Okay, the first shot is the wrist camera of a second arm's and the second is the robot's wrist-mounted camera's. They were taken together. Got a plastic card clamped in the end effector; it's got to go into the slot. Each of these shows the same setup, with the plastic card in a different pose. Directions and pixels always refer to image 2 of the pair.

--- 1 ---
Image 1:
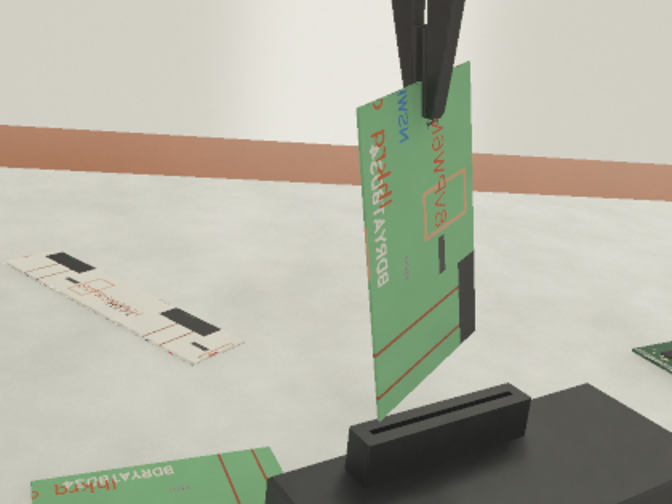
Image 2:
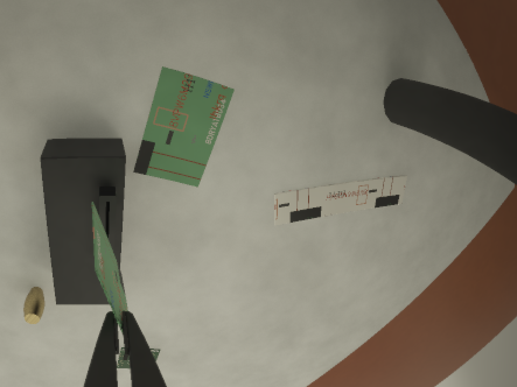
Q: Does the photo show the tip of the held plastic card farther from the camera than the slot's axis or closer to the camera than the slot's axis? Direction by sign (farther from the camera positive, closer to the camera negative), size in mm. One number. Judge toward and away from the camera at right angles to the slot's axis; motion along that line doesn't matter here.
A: -8.4
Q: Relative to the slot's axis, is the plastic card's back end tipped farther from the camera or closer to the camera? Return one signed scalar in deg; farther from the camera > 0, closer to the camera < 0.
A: -11
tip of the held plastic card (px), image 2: [107, 239]
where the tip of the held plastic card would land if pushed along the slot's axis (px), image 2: [106, 226]
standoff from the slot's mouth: 15.1 mm

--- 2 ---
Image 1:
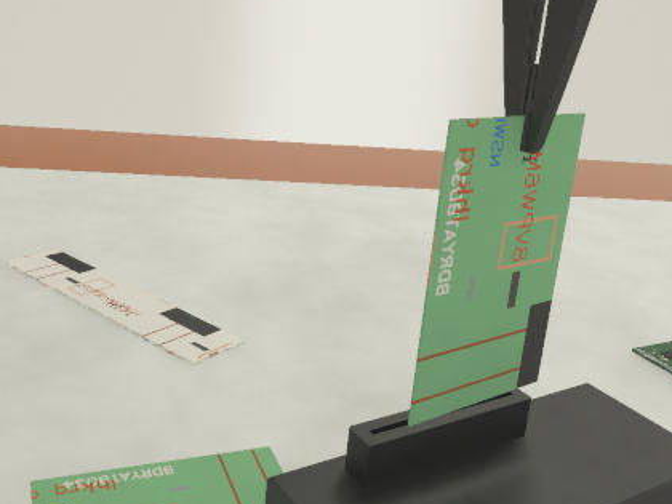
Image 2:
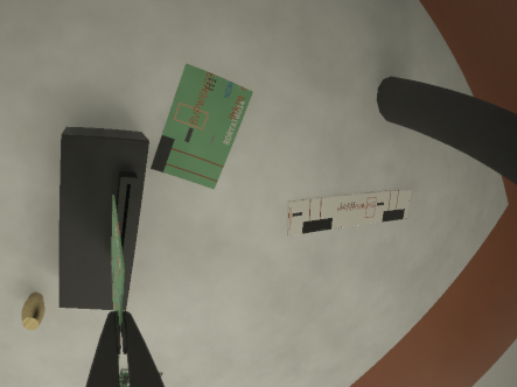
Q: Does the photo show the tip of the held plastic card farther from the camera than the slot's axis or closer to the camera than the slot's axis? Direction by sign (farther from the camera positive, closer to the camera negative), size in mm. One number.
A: +3.1
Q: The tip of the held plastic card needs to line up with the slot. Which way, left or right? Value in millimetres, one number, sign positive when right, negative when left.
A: +8.3
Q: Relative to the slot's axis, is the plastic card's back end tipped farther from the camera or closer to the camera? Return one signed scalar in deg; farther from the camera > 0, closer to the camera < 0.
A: 0
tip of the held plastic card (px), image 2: [112, 234]
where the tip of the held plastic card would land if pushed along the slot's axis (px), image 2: [112, 230]
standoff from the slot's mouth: 6.1 mm

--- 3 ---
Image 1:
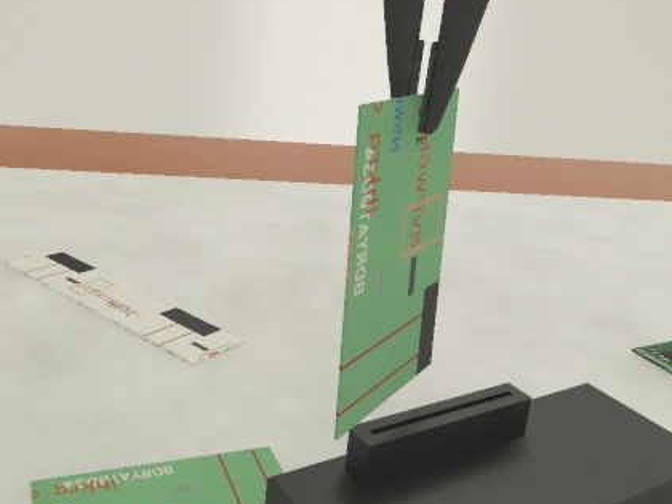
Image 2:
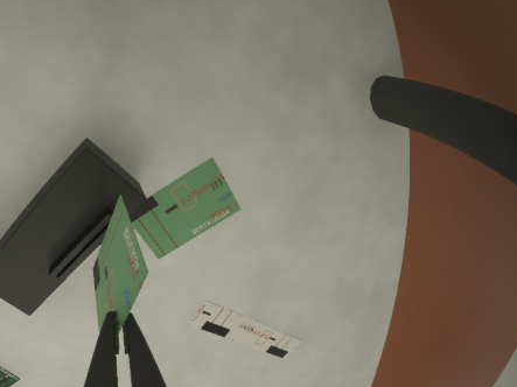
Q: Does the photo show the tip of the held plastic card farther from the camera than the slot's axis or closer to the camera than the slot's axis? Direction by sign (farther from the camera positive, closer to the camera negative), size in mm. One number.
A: -17.4
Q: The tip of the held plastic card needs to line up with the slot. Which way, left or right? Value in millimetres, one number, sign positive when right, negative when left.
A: -16.1
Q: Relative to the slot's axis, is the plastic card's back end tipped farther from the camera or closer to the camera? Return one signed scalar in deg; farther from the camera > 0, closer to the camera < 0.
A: 0
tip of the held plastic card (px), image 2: [106, 233]
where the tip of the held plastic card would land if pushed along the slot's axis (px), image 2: [105, 226]
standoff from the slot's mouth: 10.3 mm
